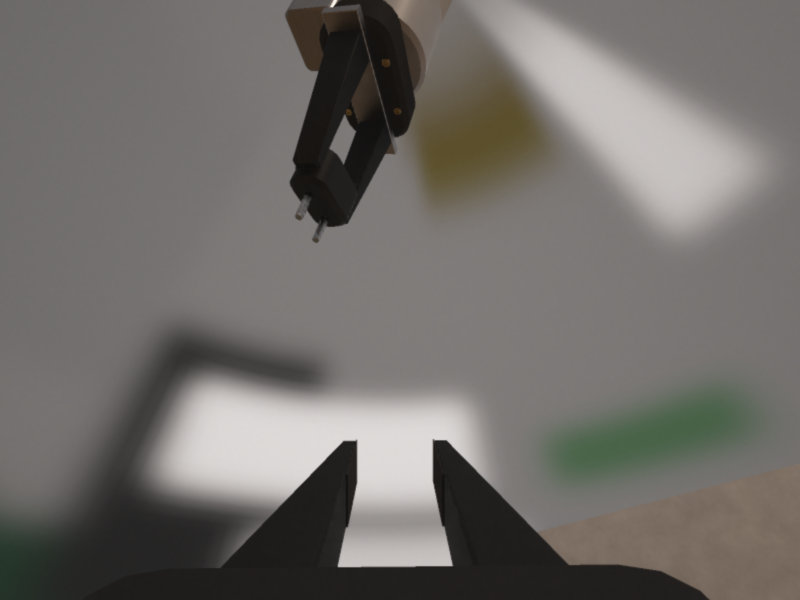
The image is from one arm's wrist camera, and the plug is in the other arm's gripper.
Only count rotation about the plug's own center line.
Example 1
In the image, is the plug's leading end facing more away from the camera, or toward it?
toward
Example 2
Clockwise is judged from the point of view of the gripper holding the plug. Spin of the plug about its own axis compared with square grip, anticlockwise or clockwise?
clockwise
